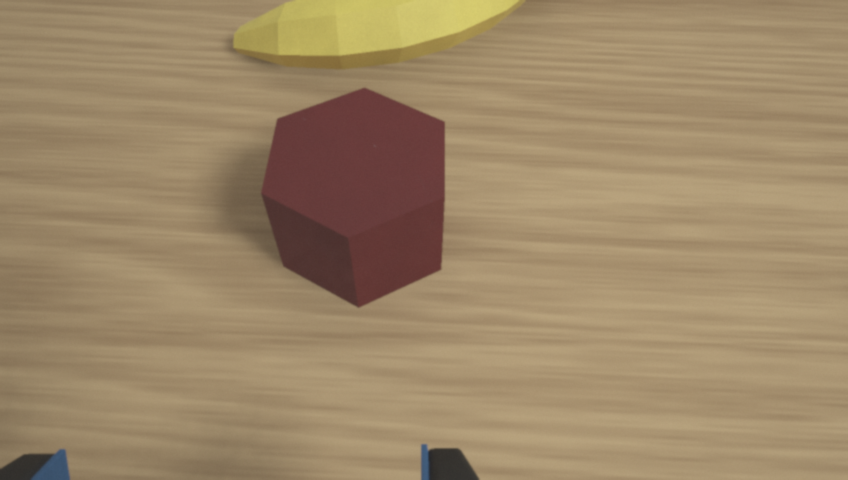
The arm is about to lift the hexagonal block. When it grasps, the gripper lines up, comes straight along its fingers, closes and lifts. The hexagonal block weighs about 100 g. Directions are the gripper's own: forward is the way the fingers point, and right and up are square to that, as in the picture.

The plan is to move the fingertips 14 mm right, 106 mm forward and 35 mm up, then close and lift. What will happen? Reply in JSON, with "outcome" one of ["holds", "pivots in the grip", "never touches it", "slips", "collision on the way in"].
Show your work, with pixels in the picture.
Open fingertips: (257, 197) and (458, 195)
Their height above the table: 27 mm
Way in: clear.
The fingers overlap it by 29 mm from their tips.
Width at the pads: 57 mm
Once gripped, the pads press on it head-on.
Weight: about 100 g
Center of mass: (361, 196)
The pads can hold that.
Answer: {"outcome": "holds"}

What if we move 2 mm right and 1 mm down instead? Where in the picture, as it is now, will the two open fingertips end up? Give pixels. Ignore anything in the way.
(80, 479) and (430, 474)
